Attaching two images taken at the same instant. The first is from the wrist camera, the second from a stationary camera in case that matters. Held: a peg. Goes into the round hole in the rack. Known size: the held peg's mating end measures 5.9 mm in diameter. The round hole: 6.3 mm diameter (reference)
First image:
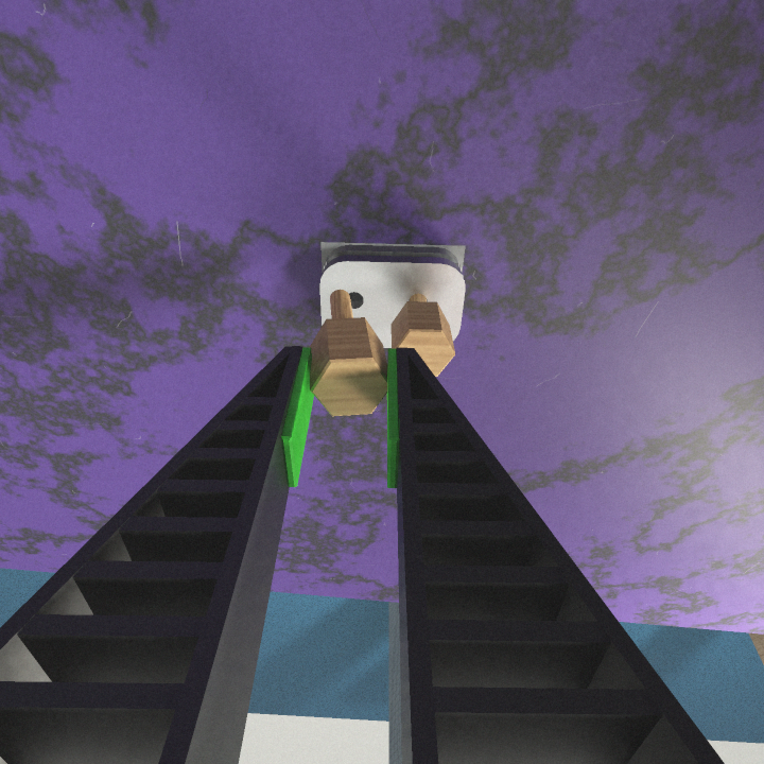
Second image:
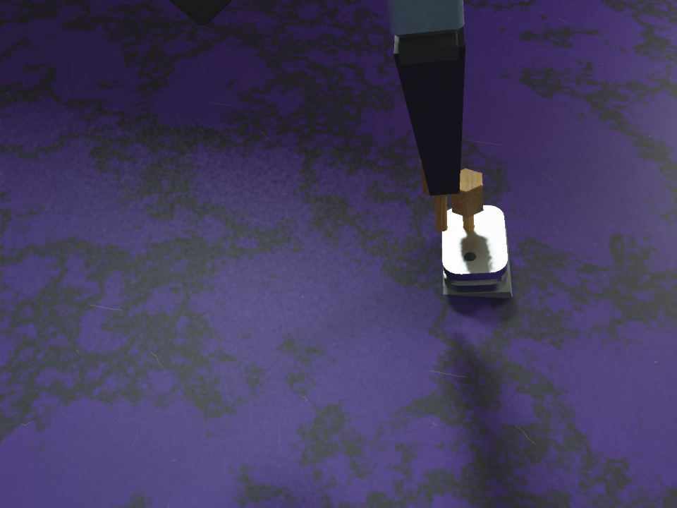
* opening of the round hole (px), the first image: (354, 300)
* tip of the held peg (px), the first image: (339, 298)
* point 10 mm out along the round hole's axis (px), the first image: (352, 314)
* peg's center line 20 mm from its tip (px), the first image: (344, 335)
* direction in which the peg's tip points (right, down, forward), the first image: [-0.13, -0.61, 0.79]
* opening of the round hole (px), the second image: (470, 256)
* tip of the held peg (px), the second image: (441, 228)
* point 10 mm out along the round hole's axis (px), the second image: (469, 243)
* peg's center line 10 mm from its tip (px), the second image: (440, 211)
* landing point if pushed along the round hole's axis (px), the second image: (444, 261)
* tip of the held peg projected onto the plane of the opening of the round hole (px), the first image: (345, 264)

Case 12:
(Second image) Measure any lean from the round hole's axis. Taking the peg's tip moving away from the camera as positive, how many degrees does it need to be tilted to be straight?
8°

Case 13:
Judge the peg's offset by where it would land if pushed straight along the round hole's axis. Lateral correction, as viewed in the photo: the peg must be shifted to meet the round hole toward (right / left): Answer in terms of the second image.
Right

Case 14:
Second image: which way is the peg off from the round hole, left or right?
left

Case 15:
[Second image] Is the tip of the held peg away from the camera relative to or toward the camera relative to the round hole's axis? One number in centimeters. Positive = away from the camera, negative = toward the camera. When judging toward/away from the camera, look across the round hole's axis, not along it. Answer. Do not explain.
-0.24

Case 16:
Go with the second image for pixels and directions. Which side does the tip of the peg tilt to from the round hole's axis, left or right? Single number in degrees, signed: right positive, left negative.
-2
